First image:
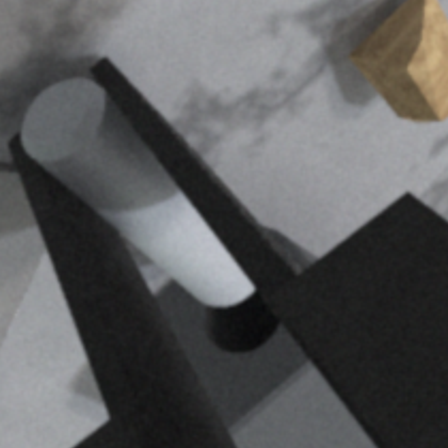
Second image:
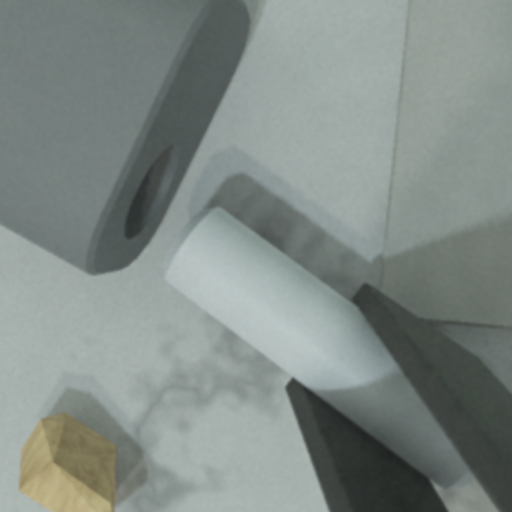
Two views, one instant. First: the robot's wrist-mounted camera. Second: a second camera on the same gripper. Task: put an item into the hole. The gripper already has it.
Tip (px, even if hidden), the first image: [228, 273]
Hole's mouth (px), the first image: [240, 309]
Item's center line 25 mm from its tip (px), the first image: [161, 211]
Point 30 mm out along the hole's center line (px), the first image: [143, 254]
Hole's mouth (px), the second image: [152, 192]
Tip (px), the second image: [184, 237]
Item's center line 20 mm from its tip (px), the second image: [284, 312]
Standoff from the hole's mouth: 7.6 mm
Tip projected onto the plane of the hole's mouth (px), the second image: [144, 216]
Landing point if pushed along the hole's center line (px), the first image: [251, 286]

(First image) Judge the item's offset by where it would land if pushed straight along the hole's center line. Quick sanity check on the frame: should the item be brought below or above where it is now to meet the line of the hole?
Below

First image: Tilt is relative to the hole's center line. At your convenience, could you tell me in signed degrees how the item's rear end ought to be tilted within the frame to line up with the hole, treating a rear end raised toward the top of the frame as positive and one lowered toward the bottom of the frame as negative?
-7°

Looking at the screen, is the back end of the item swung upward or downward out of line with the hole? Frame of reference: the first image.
upward

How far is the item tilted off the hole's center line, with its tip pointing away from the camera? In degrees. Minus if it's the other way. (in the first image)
3

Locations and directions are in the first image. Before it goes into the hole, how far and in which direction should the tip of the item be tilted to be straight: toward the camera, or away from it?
3° toward the camera

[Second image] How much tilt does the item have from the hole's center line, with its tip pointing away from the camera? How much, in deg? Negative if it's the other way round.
-1

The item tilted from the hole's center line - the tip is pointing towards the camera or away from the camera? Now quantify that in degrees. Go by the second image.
1° towards

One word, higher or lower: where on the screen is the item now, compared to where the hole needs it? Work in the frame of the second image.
lower

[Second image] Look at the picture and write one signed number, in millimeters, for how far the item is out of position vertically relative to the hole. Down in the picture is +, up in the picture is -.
+3.9 mm
